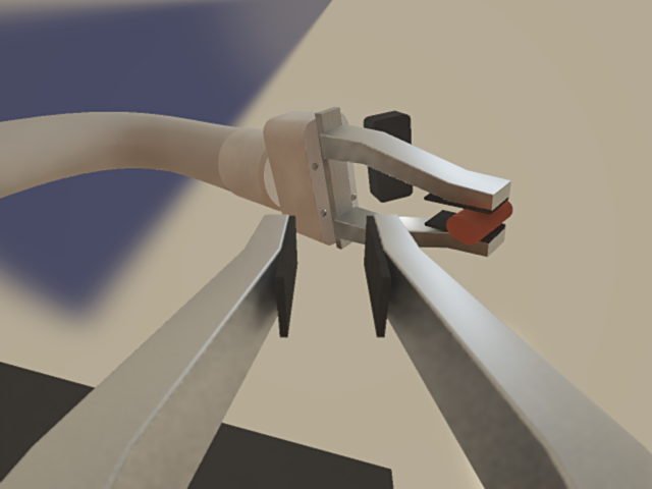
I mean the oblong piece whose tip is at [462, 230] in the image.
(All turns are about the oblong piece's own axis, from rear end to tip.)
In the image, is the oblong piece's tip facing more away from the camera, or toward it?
Toward
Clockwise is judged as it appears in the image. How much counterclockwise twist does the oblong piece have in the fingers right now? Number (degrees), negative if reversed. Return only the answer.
-18
